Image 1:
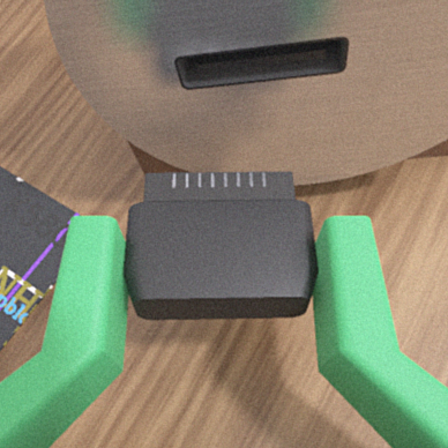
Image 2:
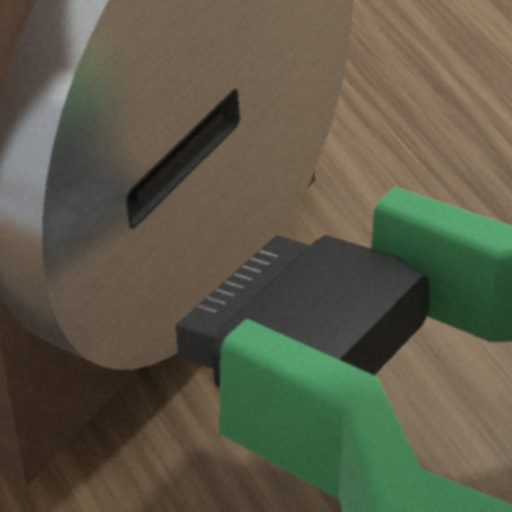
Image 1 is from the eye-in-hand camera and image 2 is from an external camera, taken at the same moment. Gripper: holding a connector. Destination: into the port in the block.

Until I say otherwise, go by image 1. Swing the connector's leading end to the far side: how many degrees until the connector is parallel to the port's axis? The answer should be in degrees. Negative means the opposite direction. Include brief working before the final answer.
Leading end at [219, 181]
20 mm back along its center line: [220, 265]
If it were straight, that would be at [218, 269]
The difference has a component of 3.9 px to the near side
At about 2.08 px/mm, that's 3.9 / 2.08 = 1.9 mm
Its back end leans asin(1.9 / 20) = 5° that way, so its leading end points to the far side
Answer: -5
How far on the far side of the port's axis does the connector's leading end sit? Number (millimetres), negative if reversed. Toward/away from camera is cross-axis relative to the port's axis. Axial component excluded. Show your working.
Image 1: leading end at [219, 181], port at [260, 64]
Image 2: leading end at [228, 294], port at [184, 157]
Let g be the gap along the axis, d the offset away from image 1's camera, and s the offset to the right in image 1
s ≈ -8.7 mm
In image 1 it looks 21.7 mm out along the axis: 0.7 g + 0.72 d + 0.05 s = 21.7
In image 2 it looks 18.2 mm across the axis (down is positive): 0.74 d - 0.67 s = 18.2
Solving: g = 14.4 mm, d = 16.7 mm
Answer: 16.7
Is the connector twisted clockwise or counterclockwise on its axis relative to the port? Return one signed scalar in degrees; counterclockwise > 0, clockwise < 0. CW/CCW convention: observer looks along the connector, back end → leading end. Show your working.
Across its leading end, its midline runs from [147, 182] to [290, 180]
Matched to the port, that would run from [149, 189] to [291, 173]
So it's rolled about 8° clockwise
Answer: -8
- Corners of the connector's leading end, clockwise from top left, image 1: [144, 172], [292, 170], [288, 190], [149, 192]
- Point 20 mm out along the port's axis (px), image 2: [285, 197]
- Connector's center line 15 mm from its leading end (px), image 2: [305, 319]
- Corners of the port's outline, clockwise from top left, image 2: [127, 194], [235, 89], [238, 122], [131, 228]
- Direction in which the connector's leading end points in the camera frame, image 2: [-0.85, -0.21, 0.48]
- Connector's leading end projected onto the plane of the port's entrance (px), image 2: [156, 263]
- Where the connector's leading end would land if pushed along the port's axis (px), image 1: [219, 125]
